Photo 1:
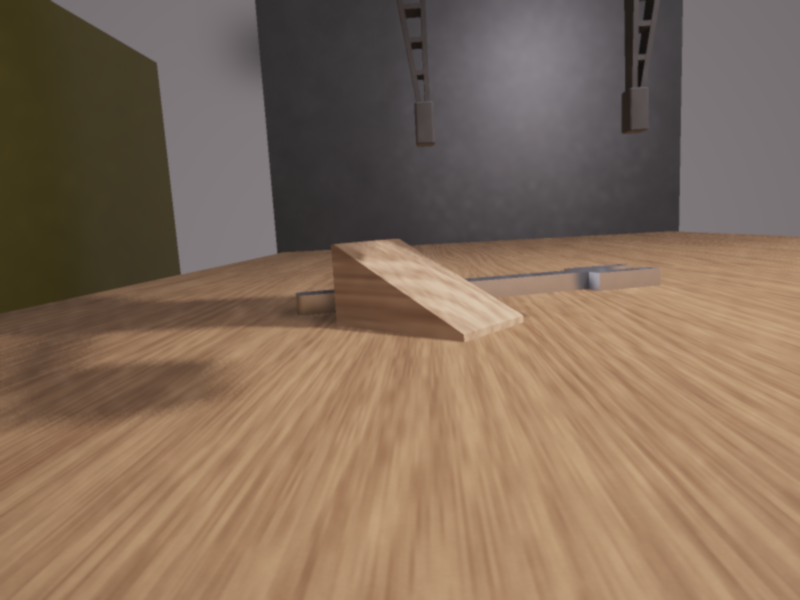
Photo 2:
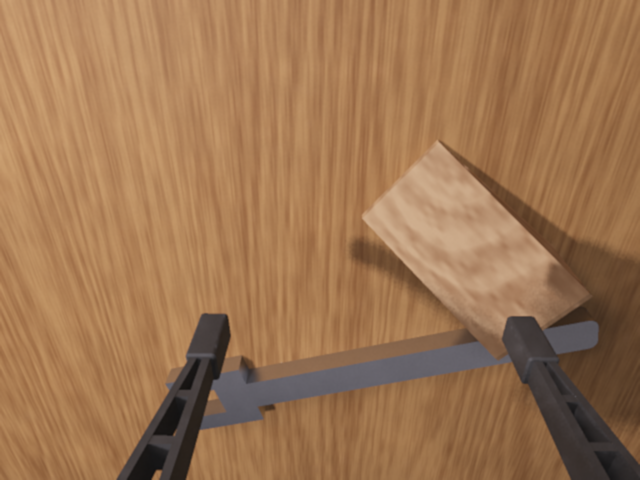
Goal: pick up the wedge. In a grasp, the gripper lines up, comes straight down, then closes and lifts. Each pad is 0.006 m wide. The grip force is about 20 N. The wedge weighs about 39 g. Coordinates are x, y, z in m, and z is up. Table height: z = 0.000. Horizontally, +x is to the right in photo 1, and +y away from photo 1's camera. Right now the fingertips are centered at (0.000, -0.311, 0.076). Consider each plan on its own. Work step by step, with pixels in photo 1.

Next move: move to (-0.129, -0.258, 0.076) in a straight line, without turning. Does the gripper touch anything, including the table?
Path of the gripper's tip: (529, 138) to (248, 169)
Height above the table: 0.076 m to 0.076 m
Nothing is in the way.
Answer: No

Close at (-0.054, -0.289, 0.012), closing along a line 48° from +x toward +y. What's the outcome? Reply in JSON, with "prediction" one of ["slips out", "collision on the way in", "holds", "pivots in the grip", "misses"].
Open fingertips: (341, 308) and (452, 285)
Their height above the table: 0.012 m
Way in: clear.
The fingers overlap it by 0.016 m from their tips.
Width at the pads: 0.042 m
Once gripped, the pads press on it head-on.
Weight: about 39 g
Center of mass: (408, 294), 0.003 m horizontally from the middle of where it's gripped
The pads can hold that.
Answer: {"prediction": "holds"}

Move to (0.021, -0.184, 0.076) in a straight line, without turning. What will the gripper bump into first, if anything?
Path of the gripper's tip: (529, 138) to (514, 167)
Height above the table: 0.076 m to 0.076 m
Nothing is in the way.
Answer: Nothing
